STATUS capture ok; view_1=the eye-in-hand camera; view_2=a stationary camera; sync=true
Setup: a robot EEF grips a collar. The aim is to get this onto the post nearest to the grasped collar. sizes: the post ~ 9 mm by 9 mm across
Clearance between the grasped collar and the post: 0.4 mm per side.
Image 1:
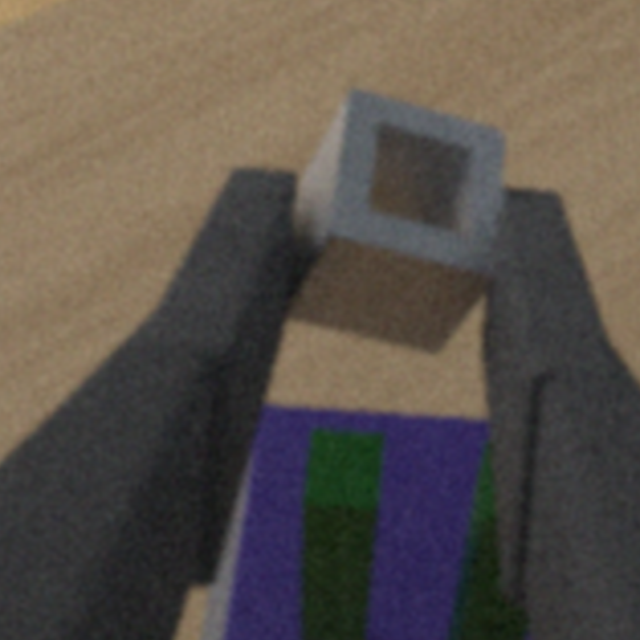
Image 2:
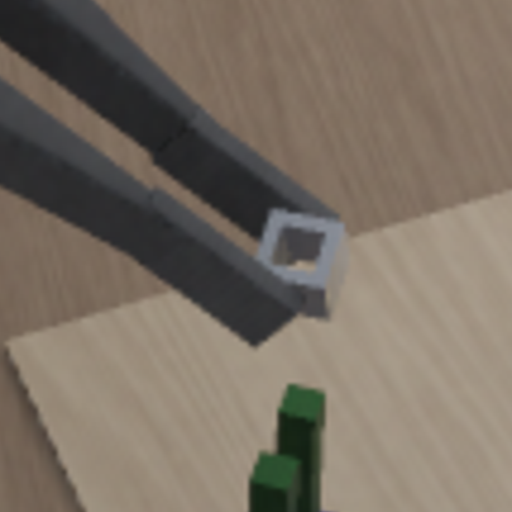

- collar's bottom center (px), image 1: (368, 262)
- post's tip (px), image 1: (344, 467)
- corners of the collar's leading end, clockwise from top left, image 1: (302, 174), (448, 213), (439, 357), (277, 319)
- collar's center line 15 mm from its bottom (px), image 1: (421, 179)
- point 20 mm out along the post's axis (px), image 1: (350, 374)
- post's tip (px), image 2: (301, 401)
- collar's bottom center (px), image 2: (305, 282)
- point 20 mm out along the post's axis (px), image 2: (304, 342)
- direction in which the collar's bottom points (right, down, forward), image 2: [0.12, 0.54, 0.83]
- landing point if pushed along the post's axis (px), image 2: (299, 405)
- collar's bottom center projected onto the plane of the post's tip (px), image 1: (354, 468)
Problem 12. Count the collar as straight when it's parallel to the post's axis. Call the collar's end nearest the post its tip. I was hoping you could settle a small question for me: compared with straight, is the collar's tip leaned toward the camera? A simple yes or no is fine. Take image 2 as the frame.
No
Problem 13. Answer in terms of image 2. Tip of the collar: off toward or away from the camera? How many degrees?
Away, 16°
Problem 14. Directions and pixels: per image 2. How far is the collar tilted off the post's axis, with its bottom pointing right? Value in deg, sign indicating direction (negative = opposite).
7
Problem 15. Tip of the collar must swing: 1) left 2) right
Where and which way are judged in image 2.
1
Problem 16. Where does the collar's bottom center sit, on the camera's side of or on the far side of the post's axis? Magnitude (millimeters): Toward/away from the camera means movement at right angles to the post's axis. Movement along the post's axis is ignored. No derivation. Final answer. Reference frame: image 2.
camera's side, 1 mm
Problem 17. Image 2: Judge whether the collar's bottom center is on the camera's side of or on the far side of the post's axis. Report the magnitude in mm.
camera's side, 1 mm
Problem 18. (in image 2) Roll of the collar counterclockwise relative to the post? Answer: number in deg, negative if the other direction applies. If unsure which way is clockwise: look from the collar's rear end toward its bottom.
0
